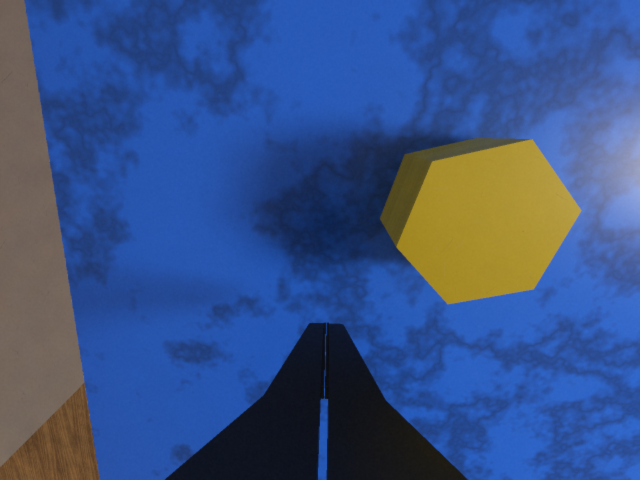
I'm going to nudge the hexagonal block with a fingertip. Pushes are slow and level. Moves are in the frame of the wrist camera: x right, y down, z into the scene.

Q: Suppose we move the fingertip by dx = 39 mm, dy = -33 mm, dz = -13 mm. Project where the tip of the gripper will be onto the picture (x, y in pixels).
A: (445, 239)

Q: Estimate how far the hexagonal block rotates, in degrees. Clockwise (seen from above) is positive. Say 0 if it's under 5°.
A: 0
